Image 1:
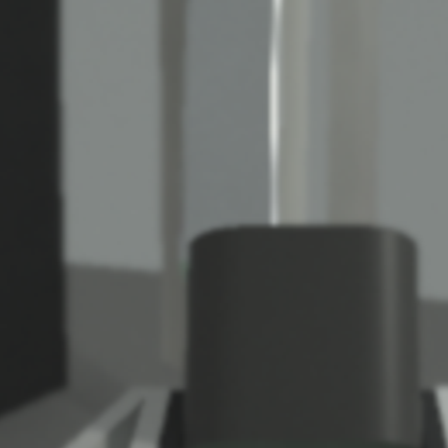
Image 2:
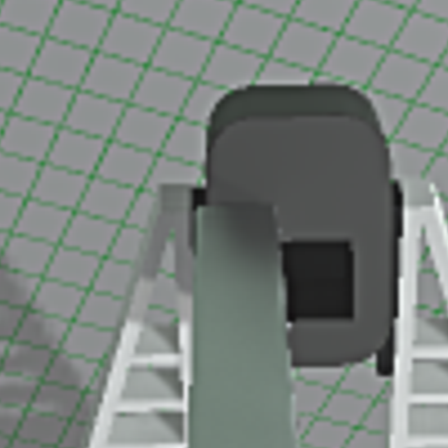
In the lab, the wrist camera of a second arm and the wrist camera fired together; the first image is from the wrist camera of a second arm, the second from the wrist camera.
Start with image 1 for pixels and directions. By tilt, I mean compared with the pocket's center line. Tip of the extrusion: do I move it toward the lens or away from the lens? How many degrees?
Toward the lens, 2.7°
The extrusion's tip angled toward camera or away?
away
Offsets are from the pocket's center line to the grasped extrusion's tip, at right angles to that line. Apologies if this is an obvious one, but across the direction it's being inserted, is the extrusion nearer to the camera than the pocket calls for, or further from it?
further
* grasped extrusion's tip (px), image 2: [237, 244]
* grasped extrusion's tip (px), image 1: [229, 273]
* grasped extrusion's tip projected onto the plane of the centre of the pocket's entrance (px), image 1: [229, 277]
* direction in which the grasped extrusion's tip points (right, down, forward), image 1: [-0.01, 0.98, -0.22]
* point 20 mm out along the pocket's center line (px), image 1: [315, 83]
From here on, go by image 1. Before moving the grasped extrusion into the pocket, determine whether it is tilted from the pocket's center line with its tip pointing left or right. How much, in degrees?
0.2° left
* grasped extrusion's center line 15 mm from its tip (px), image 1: [232, 139]
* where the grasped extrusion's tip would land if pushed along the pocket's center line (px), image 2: [237, 243]
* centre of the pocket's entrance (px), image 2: [311, 280]
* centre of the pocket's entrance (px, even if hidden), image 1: [316, 261]
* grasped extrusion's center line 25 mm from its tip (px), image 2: [239, 309]
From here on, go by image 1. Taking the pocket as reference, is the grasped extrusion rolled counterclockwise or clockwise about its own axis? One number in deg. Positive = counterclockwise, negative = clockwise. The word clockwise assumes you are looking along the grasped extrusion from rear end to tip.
0.0
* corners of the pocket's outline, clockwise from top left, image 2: [268, 241], [352, 239], [353, 320], [270, 322]
